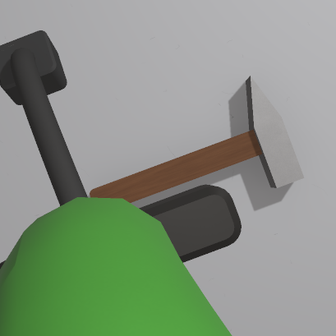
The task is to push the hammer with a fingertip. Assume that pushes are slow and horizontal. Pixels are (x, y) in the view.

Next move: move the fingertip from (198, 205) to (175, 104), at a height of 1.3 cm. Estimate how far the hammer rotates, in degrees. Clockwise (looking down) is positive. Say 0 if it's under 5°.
50

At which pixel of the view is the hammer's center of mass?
(262, 143)
